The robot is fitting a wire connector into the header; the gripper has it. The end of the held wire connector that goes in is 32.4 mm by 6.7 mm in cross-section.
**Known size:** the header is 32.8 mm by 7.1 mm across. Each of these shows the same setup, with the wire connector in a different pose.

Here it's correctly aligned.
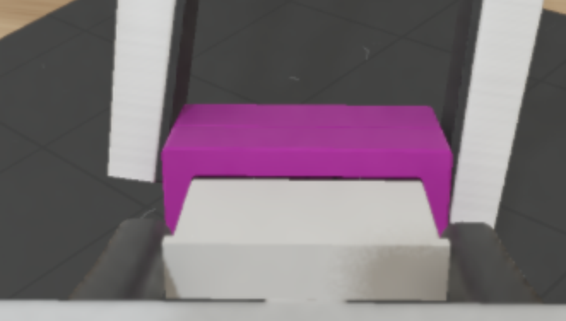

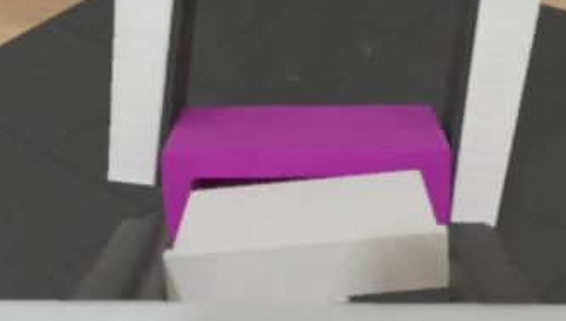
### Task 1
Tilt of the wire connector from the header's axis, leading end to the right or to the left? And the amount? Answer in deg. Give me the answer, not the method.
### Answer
0.0°

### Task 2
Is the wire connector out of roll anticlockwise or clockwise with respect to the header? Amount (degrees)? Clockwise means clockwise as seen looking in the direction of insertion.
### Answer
5.2° anticlockwise

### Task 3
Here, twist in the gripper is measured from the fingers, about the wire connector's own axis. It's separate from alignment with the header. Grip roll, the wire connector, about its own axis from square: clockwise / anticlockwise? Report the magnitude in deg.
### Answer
6.2° anticlockwise

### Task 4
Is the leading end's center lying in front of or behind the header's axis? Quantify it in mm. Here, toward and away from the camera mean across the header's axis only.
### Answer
0.1 mm in front

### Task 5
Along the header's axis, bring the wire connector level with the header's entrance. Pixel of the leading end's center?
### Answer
(306, 199)

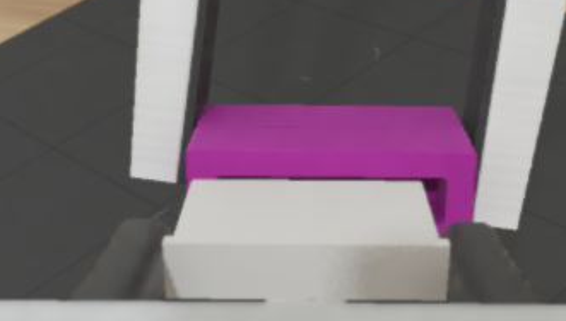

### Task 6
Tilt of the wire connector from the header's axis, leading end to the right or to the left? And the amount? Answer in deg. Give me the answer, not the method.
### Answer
0.0°

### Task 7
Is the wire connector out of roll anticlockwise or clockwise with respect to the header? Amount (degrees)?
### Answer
0.0°

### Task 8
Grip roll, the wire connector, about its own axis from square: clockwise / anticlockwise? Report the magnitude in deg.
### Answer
0.0°

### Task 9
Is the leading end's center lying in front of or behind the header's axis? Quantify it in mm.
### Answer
0.1 mm in front

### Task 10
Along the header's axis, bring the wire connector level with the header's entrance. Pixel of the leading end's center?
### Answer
(306, 200)

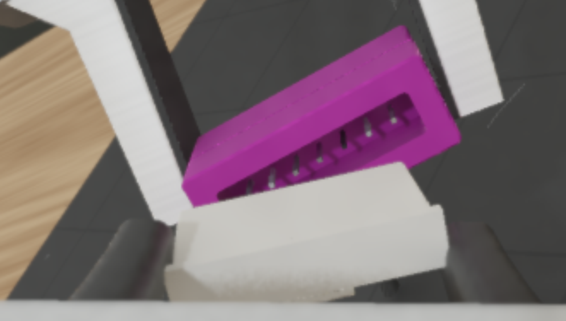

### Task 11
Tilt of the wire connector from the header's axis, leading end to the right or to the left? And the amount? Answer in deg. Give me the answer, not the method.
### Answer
4.5° left

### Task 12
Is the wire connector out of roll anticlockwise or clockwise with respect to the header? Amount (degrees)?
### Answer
17.5° clockwise

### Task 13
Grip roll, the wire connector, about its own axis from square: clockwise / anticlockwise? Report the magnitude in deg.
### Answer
12.3° anticlockwise

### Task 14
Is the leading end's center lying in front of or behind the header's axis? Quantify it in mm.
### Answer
3.2 mm behind

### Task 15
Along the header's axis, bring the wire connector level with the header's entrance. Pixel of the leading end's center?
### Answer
(296, 183)

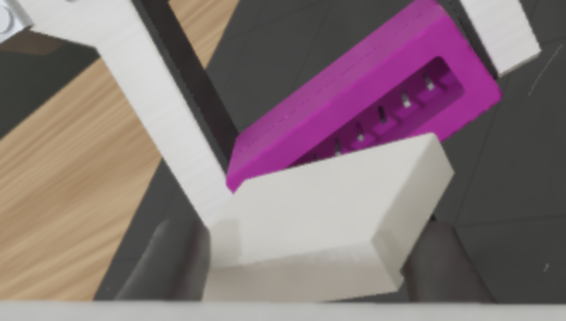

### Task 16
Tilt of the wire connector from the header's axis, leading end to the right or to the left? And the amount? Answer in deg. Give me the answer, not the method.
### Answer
26.2° right

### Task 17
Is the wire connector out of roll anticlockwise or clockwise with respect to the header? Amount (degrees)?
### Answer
11.2° clockwise

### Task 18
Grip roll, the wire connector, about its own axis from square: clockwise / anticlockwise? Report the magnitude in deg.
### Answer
31.0° anticlockwise

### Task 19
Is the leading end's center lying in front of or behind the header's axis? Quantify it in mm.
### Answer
1.6 mm behind

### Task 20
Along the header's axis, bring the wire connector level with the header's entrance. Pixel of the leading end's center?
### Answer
(341, 153)

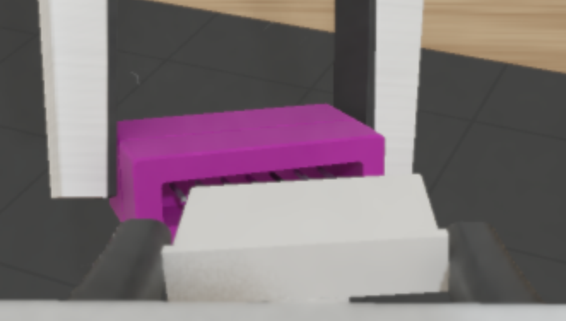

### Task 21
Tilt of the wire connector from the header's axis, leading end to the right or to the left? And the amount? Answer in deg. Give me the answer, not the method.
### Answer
21.2° right

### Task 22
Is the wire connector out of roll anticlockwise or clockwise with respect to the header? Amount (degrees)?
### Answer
4.2° anticlockwise

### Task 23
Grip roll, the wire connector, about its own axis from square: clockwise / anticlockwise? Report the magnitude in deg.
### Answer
4.2° anticlockwise

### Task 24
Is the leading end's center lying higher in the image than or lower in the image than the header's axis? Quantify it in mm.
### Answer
2.9 mm higher

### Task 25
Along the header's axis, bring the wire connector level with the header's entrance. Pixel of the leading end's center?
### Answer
(272, 174)

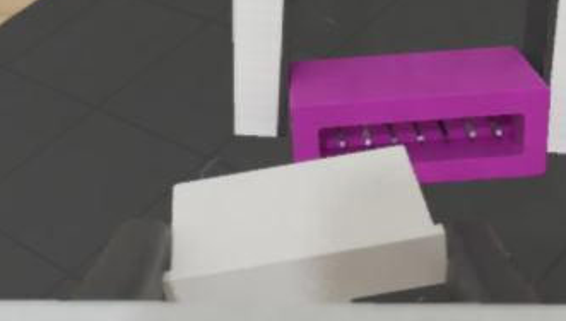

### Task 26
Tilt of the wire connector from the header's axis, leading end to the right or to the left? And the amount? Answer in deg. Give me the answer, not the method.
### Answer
1.2° left

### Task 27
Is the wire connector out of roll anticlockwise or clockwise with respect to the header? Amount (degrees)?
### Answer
5.3° anticlockwise

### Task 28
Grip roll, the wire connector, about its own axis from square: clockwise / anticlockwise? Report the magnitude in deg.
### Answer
8.8° anticlockwise

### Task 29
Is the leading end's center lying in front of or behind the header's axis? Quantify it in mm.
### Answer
6.5 mm in front

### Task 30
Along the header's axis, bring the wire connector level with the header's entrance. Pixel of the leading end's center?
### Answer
(288, 135)
